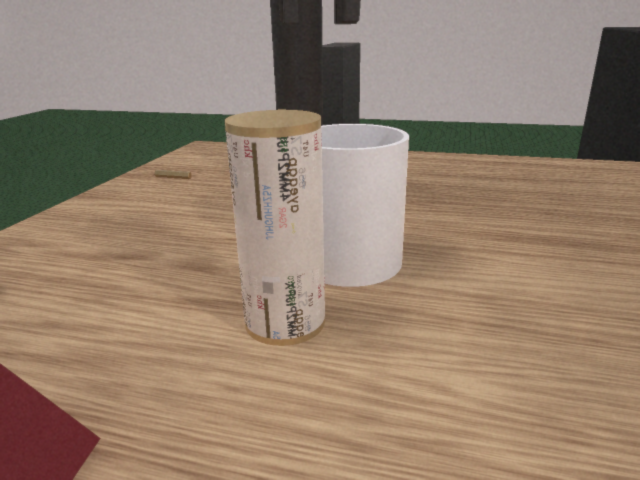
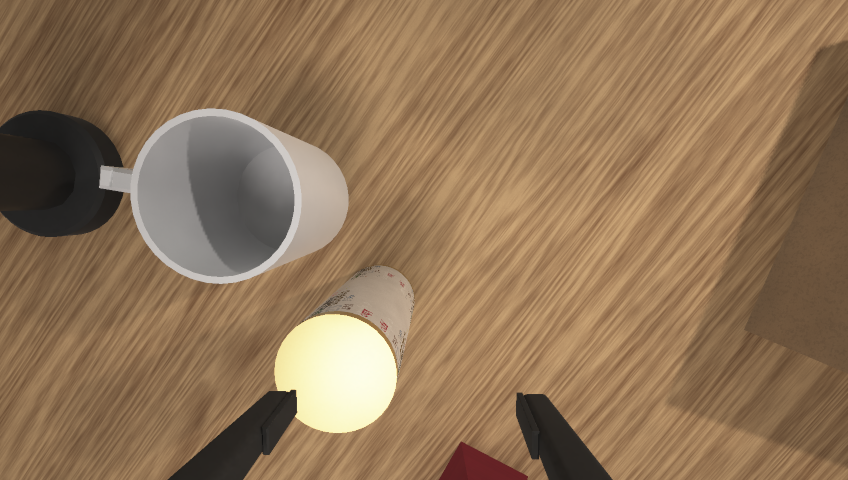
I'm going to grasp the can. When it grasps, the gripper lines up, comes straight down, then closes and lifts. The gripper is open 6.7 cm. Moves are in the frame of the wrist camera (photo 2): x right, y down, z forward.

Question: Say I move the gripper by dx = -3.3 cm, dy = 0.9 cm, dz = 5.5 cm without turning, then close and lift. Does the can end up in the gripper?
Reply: Yes.

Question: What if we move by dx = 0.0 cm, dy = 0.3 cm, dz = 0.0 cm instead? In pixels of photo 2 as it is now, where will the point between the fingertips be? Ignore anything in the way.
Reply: (405, 411)
